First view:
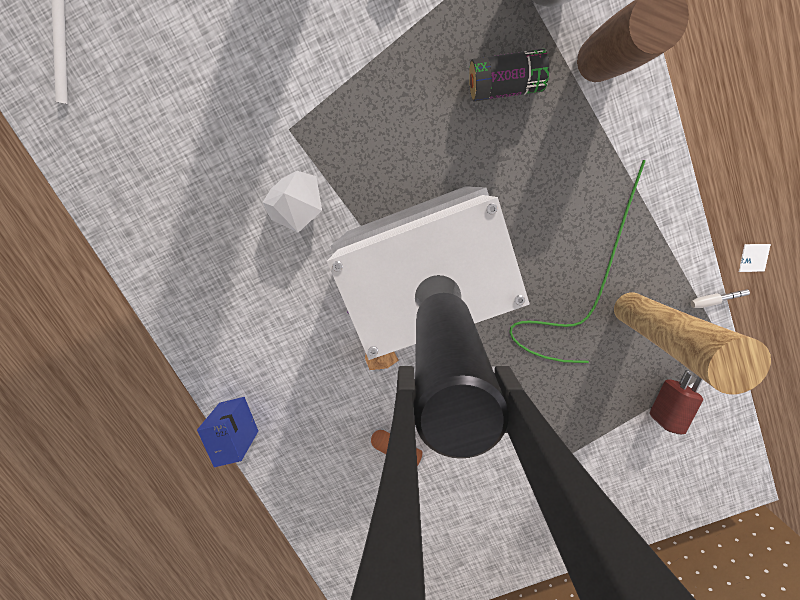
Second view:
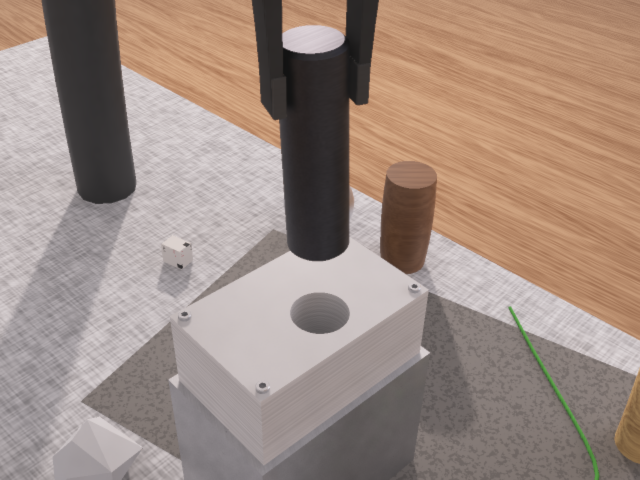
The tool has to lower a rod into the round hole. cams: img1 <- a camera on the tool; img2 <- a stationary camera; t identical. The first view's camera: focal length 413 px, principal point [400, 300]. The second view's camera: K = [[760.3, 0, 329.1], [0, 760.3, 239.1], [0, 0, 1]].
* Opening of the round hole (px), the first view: [438, 297]
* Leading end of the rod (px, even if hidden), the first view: [443, 317]
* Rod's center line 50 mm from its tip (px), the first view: [449, 353]
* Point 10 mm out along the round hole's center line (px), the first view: [439, 302]
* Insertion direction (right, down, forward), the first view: [0.00, -0.27, 0.96]
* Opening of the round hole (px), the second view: [319, 312]
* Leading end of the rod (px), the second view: [318, 244]
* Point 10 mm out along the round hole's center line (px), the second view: [320, 298]
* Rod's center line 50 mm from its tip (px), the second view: [315, 155]
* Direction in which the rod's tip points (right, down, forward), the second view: [0.02, 0.78, 0.63]
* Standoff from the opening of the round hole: 45 mm
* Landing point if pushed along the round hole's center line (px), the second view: [317, 311]
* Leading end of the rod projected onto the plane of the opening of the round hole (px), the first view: [436, 296]

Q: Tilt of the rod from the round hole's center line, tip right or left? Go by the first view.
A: Right

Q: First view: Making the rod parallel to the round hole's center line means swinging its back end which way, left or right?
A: Right

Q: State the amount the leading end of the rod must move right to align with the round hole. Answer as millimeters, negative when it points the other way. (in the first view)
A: 1

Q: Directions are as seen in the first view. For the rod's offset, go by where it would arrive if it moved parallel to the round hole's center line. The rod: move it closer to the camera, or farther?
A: Farther

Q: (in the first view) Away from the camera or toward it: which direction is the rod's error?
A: Toward the camera.

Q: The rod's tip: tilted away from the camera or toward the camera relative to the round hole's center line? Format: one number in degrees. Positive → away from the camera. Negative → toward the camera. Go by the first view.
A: 1

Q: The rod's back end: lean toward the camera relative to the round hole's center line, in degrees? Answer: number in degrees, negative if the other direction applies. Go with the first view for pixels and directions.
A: 1

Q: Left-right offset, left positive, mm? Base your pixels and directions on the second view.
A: 2 mm

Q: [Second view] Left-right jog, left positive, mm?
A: -2 mm
